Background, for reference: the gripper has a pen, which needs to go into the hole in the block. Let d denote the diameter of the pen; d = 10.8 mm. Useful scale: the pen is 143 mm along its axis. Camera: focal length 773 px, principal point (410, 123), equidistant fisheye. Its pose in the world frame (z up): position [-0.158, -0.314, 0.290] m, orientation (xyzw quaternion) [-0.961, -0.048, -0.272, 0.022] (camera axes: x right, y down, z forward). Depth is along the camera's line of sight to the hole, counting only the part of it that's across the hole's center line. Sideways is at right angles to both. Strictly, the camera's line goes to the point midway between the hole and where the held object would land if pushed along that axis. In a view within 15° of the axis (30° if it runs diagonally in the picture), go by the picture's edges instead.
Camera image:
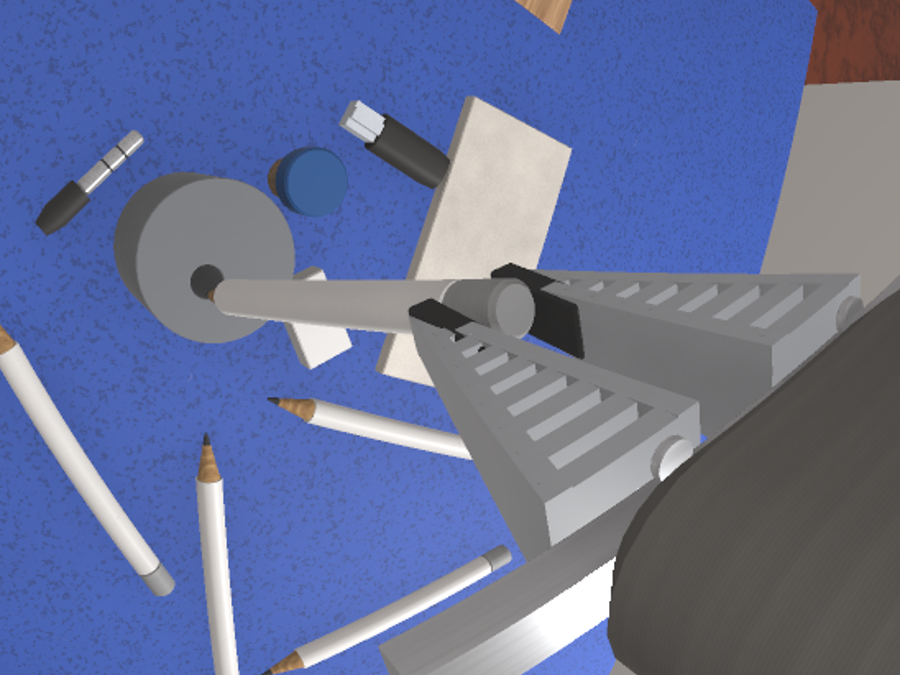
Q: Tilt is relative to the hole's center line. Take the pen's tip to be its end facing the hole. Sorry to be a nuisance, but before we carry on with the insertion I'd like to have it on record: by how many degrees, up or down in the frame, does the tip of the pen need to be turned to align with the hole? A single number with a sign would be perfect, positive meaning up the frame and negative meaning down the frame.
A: +10°
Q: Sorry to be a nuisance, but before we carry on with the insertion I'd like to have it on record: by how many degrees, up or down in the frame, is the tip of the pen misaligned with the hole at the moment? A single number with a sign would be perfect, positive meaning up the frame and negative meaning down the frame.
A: -10°
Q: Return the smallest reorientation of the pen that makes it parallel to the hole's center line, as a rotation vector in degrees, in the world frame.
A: [9, -3, 0]
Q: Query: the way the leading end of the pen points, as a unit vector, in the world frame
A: [-0.06, -0.16, -0.98]
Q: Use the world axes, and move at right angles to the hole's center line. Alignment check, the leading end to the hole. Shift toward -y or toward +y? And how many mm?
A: 3.0 mm +y
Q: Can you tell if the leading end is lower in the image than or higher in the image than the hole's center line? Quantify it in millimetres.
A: 3.8 mm lower
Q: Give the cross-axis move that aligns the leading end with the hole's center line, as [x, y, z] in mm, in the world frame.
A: [2.5, 3.0, 0.0]
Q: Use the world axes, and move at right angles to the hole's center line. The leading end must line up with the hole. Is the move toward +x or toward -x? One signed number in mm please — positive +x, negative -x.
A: 2.5
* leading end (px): (207, 295)
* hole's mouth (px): (207, 281)
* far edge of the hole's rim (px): (220, 290)
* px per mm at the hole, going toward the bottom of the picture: 3.0
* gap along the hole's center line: 9.0 mm
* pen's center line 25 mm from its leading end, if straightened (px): (231, 311)
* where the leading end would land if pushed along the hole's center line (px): (199, 290)
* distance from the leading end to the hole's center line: 3.9 mm
